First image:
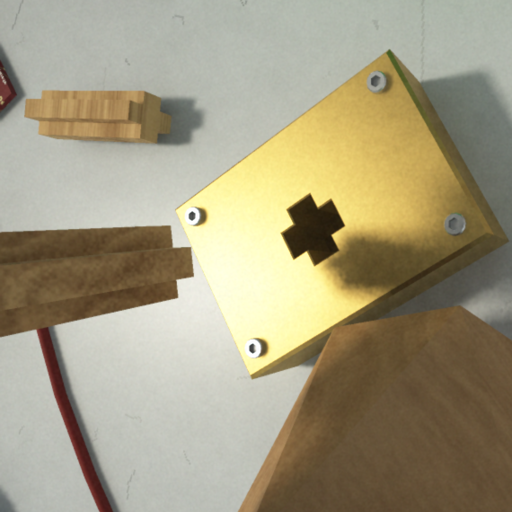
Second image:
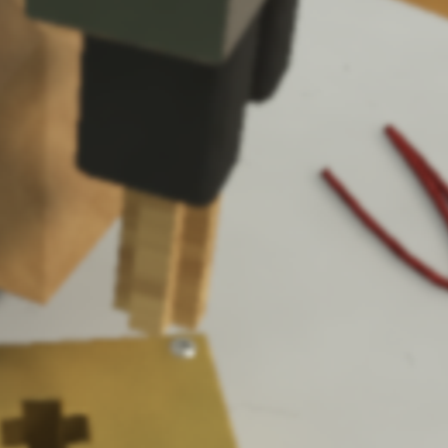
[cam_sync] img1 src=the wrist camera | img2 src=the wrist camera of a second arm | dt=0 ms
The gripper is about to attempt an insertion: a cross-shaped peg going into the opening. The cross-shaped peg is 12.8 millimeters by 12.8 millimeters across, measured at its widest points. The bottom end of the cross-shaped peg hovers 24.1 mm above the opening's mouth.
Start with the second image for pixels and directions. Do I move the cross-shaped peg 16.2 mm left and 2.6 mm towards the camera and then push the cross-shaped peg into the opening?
No. Tilt the cross-shaped peg's rear end 8° towards the camera, pivoting on its leading end. Twist it 30° counterclockwise, as seen from its rear end. Then make that move, and push it straight in.
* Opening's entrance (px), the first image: x=312, y=229
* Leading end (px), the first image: x=162, y=262
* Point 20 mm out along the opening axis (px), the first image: x=247, y=218
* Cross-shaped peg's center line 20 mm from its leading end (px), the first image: x=38, y=277
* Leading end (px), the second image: x=159, y=311
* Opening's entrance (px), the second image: x=44, y=429
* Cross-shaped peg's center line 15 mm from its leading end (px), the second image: x=169, y=221
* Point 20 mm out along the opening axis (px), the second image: x=47, y=337
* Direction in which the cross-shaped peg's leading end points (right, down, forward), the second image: [0.00, 0.86, 0.51]
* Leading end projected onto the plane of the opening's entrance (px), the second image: x=146, y=424
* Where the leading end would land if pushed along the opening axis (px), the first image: x=255, y=265

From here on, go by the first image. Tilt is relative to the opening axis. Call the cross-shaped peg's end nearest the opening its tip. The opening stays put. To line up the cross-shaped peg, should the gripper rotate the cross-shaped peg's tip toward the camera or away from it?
Rotate the tip 2° toward the camera.

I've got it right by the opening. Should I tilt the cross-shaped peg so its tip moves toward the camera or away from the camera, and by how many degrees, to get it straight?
Tip toward the camera, 2°
